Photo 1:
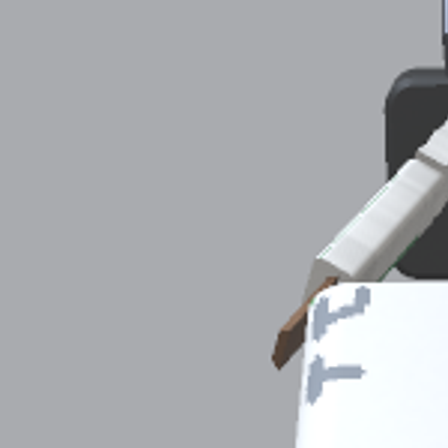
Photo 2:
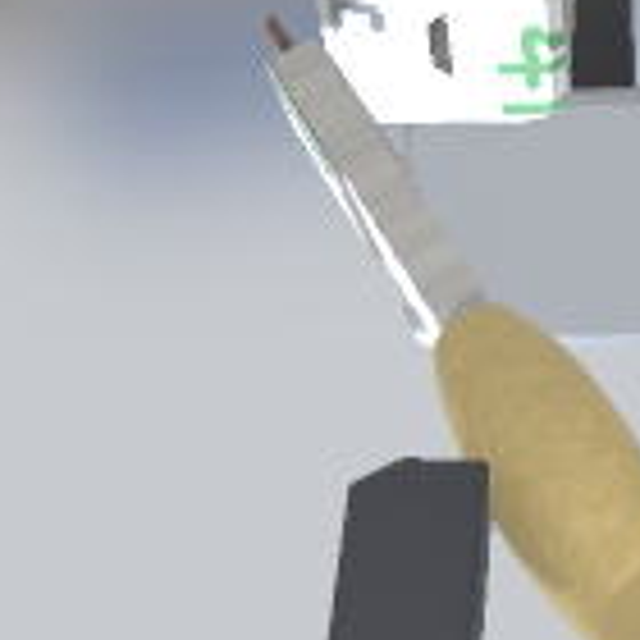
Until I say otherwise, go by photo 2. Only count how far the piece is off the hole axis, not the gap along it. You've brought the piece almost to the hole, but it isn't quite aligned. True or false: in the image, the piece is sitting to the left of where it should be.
True
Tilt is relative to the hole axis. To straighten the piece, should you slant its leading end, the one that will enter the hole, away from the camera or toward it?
toward
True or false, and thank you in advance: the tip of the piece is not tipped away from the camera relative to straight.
False
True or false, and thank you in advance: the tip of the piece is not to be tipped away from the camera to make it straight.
True
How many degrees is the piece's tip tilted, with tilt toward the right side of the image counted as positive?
-22°
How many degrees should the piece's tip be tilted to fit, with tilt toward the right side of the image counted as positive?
22°
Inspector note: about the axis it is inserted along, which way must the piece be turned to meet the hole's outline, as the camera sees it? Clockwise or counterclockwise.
clockwise
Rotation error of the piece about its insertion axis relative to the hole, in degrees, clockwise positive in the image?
-14
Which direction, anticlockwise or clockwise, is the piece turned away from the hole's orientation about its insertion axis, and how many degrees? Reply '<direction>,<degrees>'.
anticlockwise,14
